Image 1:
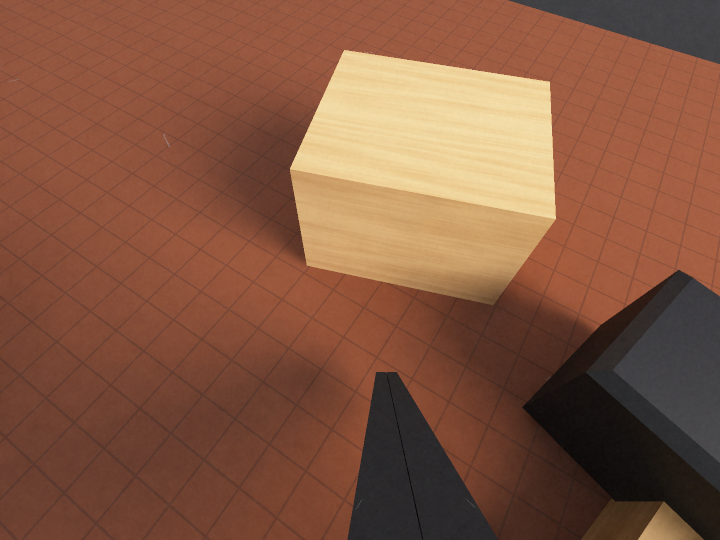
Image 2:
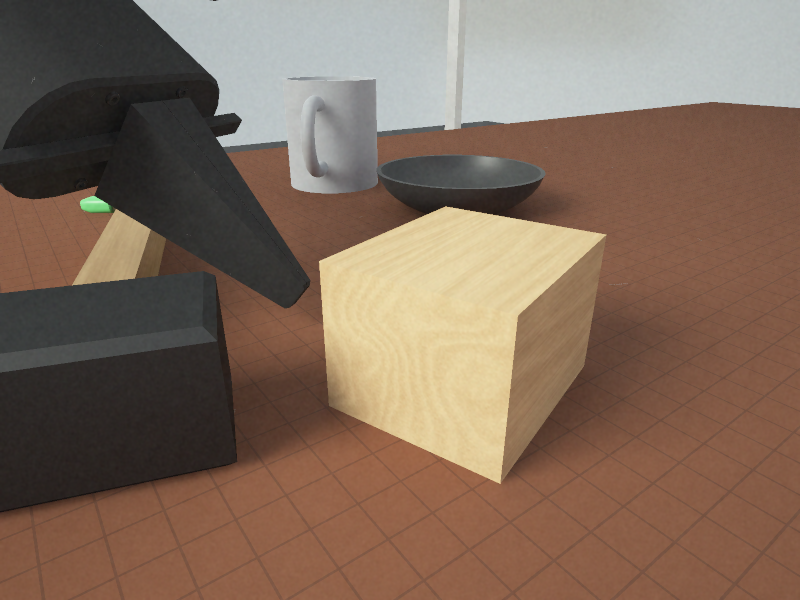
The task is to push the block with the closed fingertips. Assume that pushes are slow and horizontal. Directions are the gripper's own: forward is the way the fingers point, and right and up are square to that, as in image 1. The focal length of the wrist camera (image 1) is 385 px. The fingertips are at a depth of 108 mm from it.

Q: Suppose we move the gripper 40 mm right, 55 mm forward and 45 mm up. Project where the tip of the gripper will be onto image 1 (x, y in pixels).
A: (482, 199)

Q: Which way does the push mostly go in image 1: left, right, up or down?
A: up

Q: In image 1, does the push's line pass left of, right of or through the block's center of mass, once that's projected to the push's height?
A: Right of it

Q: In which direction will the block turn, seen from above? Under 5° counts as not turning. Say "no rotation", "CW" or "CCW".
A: CCW
